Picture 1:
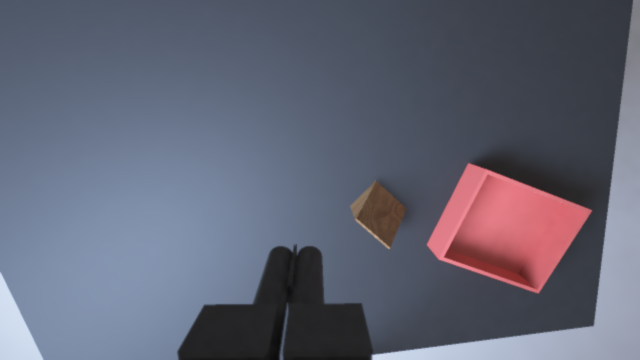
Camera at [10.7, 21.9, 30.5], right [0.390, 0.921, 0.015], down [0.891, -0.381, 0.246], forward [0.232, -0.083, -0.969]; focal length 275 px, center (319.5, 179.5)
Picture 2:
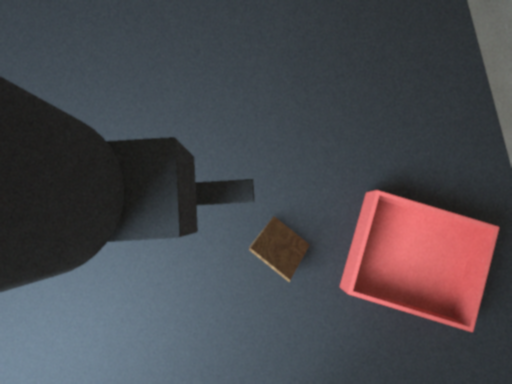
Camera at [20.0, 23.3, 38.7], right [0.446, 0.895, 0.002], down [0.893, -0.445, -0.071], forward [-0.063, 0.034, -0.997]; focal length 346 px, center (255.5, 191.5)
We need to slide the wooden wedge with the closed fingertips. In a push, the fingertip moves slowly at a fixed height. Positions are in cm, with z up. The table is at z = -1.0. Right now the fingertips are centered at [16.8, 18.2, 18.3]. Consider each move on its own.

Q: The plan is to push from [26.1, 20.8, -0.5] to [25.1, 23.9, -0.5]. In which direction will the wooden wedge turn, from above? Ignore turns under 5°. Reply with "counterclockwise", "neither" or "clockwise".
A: counterclockwise

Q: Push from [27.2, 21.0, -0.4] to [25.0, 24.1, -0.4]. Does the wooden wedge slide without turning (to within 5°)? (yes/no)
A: no

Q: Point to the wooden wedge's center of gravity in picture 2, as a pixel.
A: [276, 250]

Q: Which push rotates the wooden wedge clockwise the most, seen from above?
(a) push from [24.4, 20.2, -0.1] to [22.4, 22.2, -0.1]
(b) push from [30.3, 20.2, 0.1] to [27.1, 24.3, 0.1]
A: (a)

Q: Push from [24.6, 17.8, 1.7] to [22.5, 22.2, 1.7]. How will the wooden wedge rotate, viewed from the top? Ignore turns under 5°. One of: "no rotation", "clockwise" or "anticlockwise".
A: clockwise

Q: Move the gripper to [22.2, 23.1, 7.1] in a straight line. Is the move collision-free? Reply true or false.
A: true
